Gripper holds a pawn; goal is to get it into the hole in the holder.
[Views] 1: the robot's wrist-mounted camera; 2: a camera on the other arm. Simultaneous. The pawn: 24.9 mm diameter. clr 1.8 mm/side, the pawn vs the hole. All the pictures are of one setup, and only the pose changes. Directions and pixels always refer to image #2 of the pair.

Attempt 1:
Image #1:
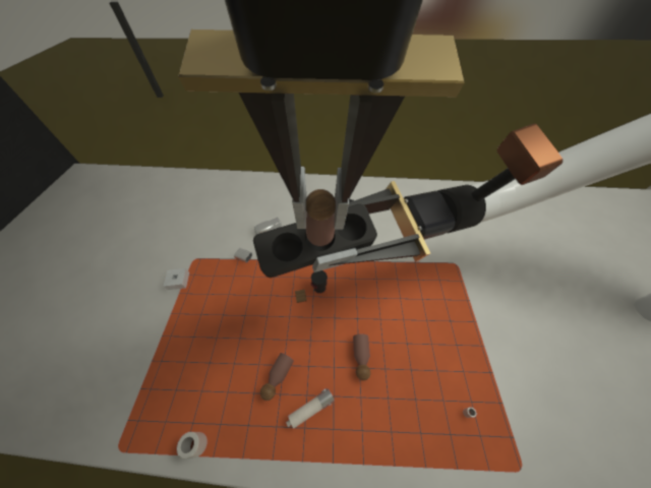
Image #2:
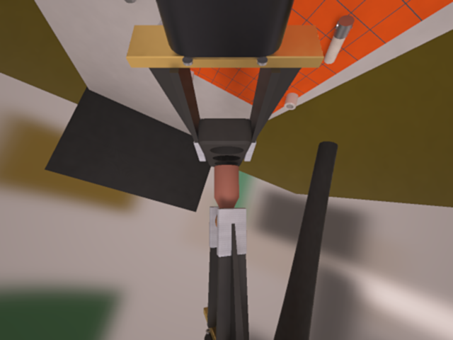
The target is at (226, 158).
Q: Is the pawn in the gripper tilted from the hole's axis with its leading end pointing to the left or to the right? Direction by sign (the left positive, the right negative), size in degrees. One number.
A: 0.0
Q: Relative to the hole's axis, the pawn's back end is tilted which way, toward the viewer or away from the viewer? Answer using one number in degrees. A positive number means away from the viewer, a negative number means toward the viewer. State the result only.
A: 0.0
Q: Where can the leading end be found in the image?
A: (226, 166)
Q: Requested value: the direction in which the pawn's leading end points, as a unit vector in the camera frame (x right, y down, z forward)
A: [0.00, -0.99, 0.13]

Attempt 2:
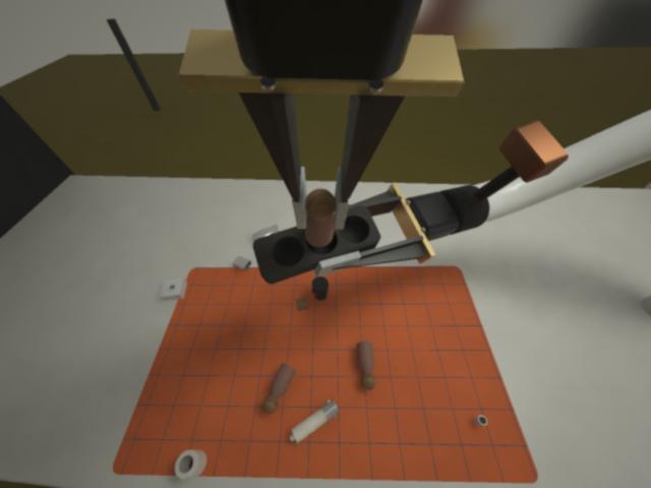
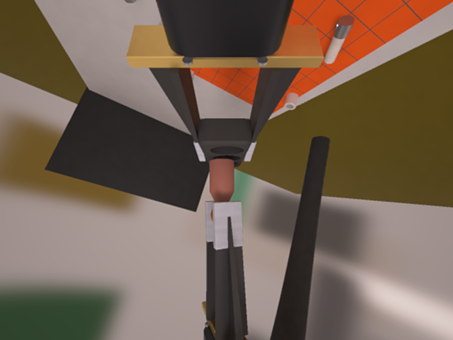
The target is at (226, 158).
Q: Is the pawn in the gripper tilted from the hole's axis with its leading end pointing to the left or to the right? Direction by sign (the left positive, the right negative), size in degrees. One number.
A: +0.4
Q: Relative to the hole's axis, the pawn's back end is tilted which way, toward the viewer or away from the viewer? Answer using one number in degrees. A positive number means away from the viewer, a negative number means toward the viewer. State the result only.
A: -1.0
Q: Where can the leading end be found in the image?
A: (221, 160)
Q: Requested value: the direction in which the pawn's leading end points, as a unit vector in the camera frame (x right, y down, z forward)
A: [-0.01, -0.99, 0.15]

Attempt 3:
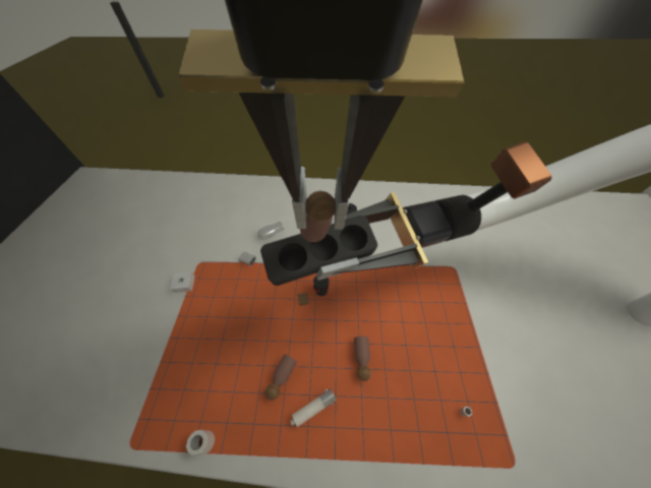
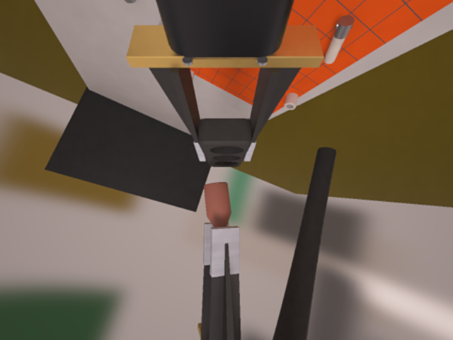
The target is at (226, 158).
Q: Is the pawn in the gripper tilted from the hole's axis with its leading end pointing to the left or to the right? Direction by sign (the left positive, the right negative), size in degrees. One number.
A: +7.0
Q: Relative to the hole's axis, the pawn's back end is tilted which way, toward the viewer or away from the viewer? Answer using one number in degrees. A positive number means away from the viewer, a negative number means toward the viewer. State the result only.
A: -4.8
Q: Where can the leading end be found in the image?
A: (215, 184)
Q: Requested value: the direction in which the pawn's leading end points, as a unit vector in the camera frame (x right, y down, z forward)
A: [-0.12, -0.97, 0.21]

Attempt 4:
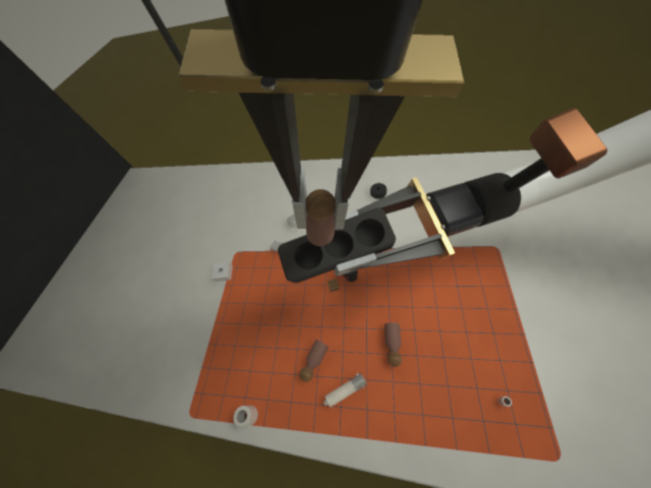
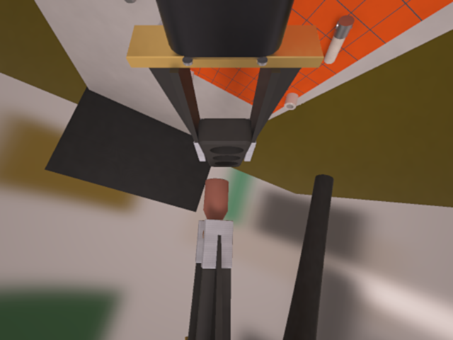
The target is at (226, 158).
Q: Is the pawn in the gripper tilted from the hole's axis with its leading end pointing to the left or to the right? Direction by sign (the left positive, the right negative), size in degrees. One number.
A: -2.7
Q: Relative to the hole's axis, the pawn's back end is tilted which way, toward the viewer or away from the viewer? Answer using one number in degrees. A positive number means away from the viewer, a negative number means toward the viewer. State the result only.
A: -10.8
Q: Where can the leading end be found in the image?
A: (217, 181)
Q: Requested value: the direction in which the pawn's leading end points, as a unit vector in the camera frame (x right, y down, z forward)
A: [0.04, -0.95, 0.32]

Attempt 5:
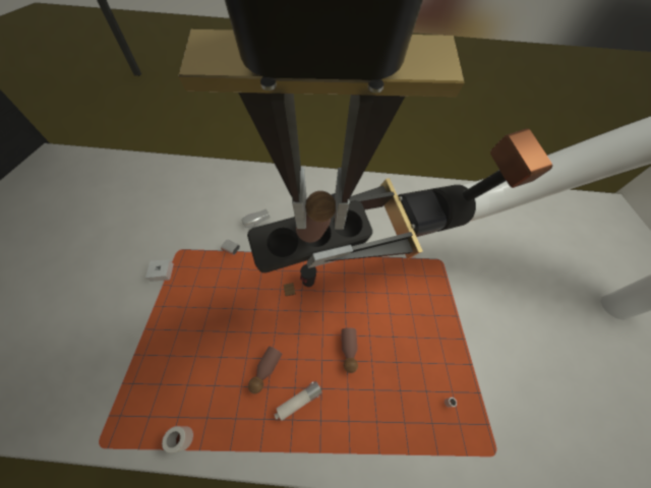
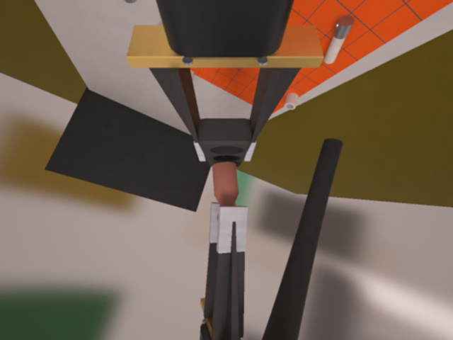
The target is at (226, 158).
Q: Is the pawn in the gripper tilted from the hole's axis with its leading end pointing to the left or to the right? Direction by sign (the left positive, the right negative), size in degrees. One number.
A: +4.9
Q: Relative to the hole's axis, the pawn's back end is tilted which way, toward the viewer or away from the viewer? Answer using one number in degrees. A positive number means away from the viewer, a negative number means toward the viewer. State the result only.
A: -5.0
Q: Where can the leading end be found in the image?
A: (223, 164)
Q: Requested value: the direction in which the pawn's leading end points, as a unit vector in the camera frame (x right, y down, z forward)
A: [-0.08, -0.97, 0.22]
